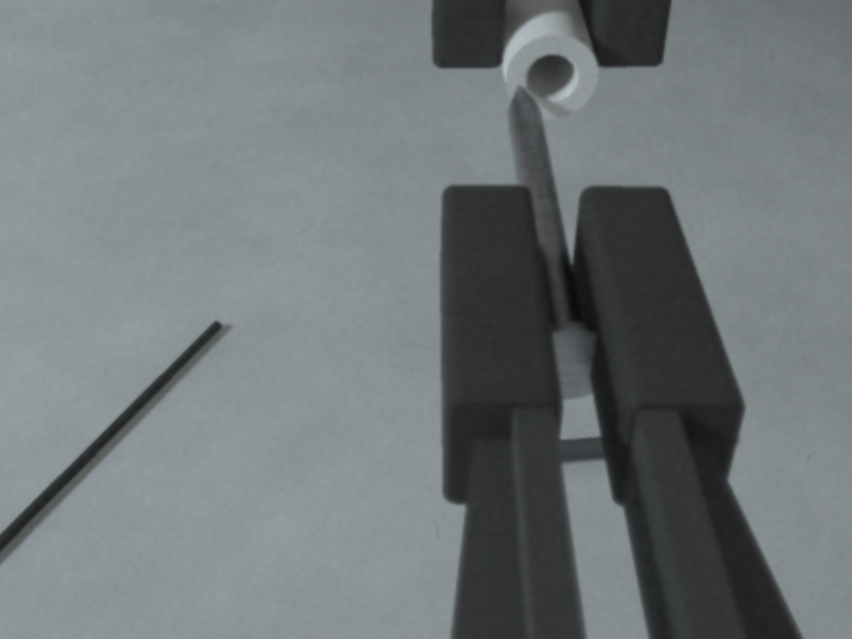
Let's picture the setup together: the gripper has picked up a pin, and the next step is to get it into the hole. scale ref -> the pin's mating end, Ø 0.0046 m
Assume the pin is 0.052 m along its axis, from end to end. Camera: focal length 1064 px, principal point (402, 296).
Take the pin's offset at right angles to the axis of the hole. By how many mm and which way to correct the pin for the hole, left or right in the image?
4.5 mm right
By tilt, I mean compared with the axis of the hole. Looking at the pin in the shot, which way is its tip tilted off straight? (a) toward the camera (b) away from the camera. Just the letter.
a
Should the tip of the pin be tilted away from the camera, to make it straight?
Yes
